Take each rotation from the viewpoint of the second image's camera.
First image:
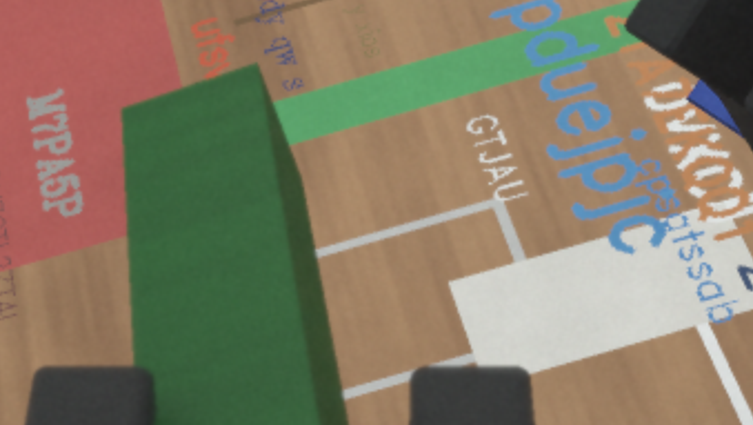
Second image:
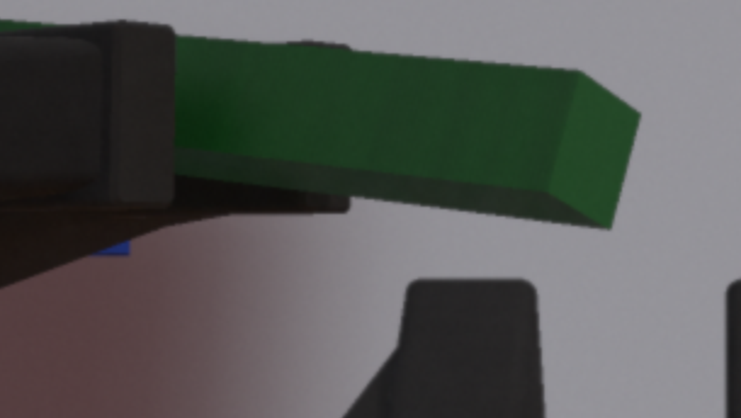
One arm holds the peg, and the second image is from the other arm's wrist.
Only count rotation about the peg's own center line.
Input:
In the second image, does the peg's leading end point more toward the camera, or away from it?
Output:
Toward
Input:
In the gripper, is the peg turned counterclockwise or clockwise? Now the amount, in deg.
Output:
Clockwise, 17°
